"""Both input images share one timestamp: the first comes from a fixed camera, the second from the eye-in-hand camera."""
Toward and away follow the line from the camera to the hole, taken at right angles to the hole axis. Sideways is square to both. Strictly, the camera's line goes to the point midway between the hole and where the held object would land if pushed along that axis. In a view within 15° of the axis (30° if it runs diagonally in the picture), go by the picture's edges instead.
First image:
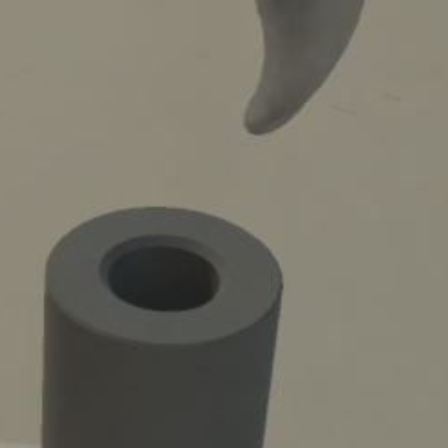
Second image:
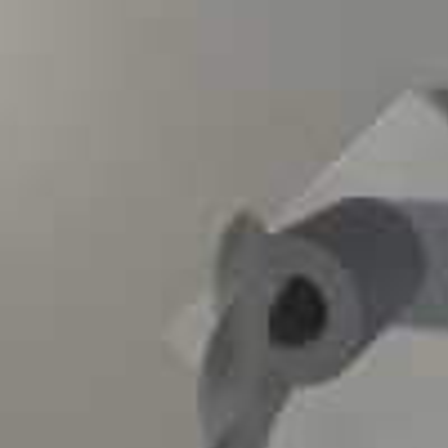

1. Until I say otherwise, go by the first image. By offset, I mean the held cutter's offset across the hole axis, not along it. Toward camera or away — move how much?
11.3 mm toward the camera.

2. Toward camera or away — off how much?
11.3 mm away from the camera.

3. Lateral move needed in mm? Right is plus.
-11.4 mm

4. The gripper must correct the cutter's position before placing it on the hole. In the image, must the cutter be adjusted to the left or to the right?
To the left

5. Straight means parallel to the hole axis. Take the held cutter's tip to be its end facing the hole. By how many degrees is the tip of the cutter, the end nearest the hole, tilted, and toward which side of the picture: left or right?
4° to the left

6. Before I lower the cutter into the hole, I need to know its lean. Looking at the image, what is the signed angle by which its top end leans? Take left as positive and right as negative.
-4°

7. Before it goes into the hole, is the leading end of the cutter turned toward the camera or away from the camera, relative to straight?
away

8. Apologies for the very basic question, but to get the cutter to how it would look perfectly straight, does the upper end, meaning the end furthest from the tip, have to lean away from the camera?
Yes

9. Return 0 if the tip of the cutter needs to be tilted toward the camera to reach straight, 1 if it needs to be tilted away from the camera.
0
